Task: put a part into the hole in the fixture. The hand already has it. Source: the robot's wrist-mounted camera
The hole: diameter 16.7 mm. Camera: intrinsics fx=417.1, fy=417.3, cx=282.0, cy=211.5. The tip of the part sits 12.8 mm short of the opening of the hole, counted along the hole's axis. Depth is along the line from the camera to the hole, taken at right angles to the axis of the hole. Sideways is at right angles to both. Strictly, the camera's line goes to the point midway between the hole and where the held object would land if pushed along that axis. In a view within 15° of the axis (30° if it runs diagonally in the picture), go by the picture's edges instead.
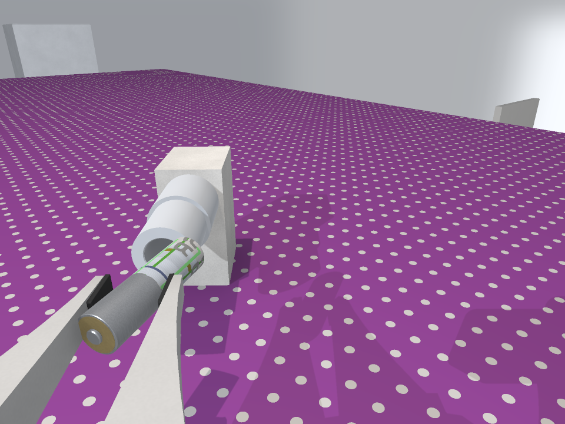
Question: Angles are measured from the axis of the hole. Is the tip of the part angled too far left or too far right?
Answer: Too far right
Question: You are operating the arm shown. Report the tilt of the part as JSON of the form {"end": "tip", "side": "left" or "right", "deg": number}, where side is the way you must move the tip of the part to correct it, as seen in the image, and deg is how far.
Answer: {"end": "tip", "side": "left", "deg": 18}
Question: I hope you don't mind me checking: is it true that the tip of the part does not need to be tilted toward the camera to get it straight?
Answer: Yes
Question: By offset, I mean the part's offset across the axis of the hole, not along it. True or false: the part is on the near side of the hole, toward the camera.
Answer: True
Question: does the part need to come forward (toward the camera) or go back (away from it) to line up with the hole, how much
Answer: back, 13.9 mm
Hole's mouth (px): [163, 256]
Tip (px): [188, 252]
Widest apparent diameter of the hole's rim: 40 px
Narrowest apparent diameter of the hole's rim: 33 px
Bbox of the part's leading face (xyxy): [172, 236, 204, 268]
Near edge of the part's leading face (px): [193, 239]
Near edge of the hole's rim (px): [170, 240]
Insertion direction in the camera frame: [-0.02, -0.40, 0.92]
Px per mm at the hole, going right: 2.4
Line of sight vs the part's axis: 44°
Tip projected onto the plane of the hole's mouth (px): [194, 237]
